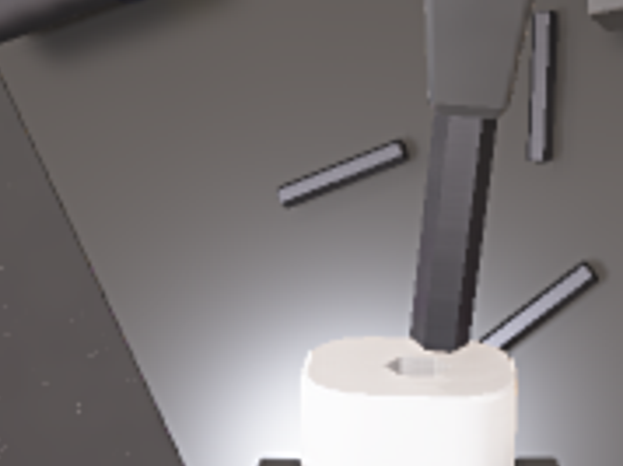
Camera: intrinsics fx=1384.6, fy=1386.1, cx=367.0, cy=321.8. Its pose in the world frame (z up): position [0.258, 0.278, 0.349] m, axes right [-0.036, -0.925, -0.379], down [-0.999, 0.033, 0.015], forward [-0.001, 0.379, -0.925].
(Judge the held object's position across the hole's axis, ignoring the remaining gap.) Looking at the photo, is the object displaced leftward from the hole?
No

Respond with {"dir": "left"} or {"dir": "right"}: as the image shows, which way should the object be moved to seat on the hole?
{"dir": "left"}

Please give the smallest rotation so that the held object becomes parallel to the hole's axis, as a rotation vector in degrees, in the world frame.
[-1, 1, 5]

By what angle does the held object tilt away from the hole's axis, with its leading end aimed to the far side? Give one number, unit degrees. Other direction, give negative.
+3

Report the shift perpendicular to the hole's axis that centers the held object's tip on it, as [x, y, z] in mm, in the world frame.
[0.2, 2.3, 0.8]

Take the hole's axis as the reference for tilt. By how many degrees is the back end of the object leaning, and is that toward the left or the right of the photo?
5°, toward the right.

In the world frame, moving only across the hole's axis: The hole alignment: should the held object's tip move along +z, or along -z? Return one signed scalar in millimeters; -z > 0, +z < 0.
-1

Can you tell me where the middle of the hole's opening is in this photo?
(417, 366)

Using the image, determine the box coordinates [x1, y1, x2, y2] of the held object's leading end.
[414, 334, 463, 353]

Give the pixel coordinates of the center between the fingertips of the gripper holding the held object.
(468, 106)

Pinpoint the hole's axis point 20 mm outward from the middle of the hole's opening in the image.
(421, 193)

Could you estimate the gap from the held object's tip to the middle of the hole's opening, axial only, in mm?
3

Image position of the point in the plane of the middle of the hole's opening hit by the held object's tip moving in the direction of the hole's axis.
(438, 366)

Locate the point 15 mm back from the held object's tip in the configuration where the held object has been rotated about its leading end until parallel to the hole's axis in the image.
(442, 214)
